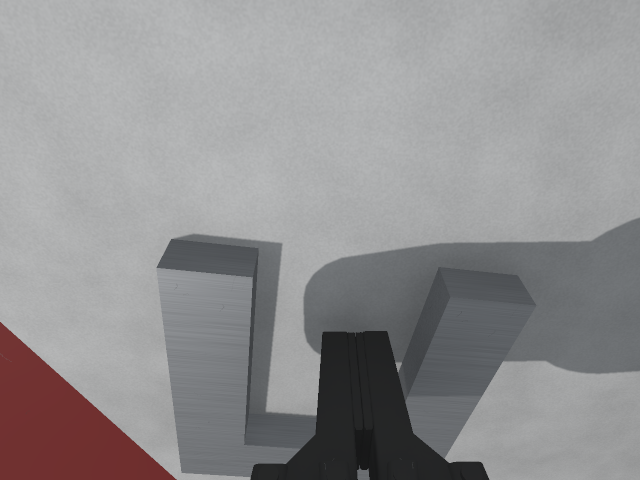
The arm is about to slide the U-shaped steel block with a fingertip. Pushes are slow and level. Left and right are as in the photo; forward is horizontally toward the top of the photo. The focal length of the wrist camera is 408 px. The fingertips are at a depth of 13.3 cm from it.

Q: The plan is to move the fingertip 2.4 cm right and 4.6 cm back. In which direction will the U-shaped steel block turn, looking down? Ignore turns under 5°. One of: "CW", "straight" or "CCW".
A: CW
